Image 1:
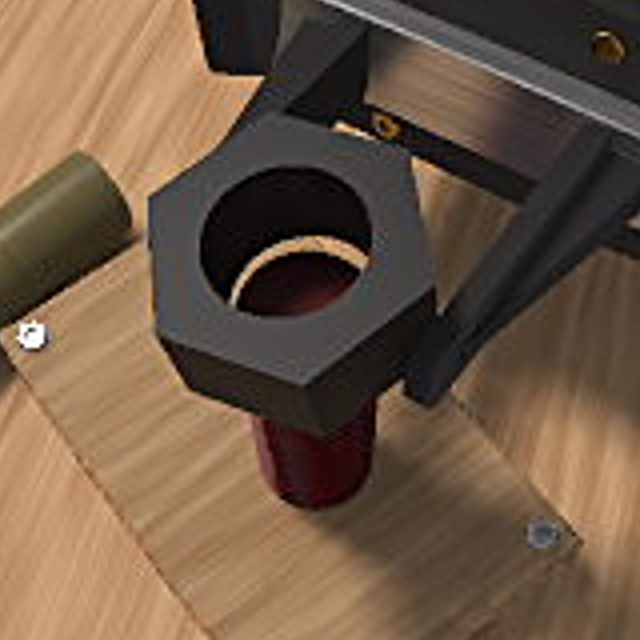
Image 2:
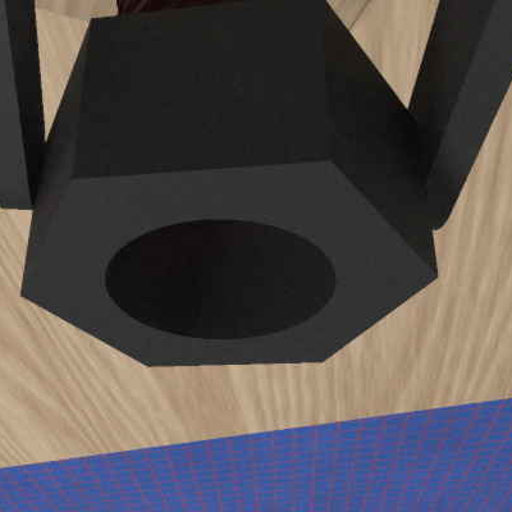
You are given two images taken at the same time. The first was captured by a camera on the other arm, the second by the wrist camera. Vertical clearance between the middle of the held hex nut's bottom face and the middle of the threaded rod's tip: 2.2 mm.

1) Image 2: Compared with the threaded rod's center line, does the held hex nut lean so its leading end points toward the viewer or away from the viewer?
toward
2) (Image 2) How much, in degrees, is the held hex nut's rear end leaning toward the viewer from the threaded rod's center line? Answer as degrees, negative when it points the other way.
-3.2
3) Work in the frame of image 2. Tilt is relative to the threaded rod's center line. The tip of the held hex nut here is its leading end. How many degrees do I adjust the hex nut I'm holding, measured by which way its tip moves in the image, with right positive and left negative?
-6.5°
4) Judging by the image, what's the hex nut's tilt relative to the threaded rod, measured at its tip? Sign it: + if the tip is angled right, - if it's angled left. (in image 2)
6.5°
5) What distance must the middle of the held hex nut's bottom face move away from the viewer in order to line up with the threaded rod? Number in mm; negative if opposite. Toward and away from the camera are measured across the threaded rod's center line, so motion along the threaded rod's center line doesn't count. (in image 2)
-0.1
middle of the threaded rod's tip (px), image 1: (307, 312)
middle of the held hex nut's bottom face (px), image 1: (306, 305)
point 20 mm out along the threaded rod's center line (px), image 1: (303, 233)
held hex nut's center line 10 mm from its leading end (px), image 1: (294, 268)
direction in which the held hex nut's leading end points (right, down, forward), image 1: [0.03, 0.47, 0.88]
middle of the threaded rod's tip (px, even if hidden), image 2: (219, 122)
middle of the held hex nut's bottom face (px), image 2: (221, 138)
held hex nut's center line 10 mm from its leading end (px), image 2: (219, 222)
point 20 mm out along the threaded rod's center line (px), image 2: (241, 286)
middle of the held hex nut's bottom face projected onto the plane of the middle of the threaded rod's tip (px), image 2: (219, 122)
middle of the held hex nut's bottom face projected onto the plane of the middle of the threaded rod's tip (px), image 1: (307, 313)
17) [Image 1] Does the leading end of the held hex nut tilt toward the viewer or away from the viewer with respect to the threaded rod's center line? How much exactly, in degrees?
0.0 deg
